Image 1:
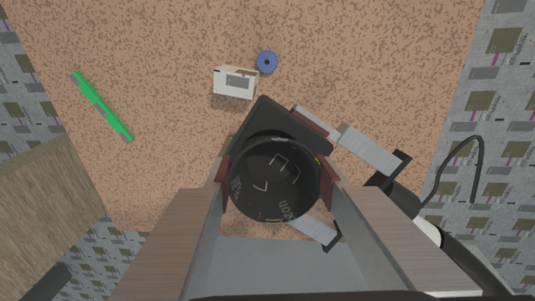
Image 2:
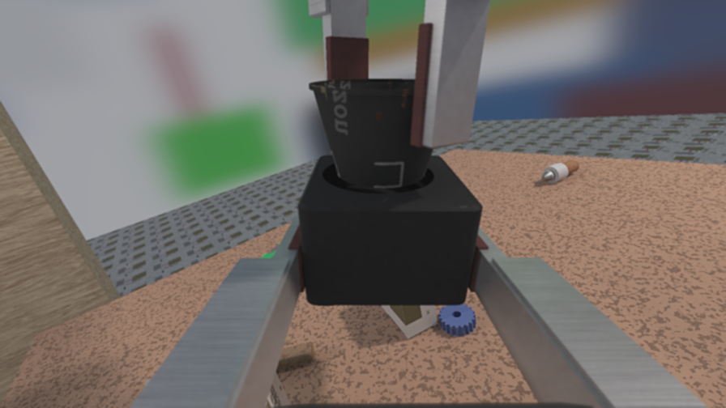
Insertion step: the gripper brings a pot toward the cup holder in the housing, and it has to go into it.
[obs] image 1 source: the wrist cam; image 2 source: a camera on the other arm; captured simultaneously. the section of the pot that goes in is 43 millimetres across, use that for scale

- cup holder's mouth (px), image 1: (270, 161)
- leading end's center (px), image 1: (271, 160)
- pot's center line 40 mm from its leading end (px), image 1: (275, 183)
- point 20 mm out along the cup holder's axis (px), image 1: (272, 171)
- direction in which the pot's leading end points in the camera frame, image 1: [-0.05, -0.35, 0.93]
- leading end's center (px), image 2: (380, 171)
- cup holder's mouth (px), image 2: (377, 172)
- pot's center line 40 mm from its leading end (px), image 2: (382, 86)
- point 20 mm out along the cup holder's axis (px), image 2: (379, 132)
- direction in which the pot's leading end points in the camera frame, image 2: [0.00, 0.90, 0.43]
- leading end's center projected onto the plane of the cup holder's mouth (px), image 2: (380, 172)
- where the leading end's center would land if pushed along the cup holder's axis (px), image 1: (271, 159)
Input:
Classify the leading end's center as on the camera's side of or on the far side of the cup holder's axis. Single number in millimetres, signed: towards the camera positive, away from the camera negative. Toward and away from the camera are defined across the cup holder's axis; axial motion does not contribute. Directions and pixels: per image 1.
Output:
1
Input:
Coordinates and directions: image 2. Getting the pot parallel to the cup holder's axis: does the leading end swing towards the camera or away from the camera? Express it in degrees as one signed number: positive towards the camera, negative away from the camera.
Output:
1
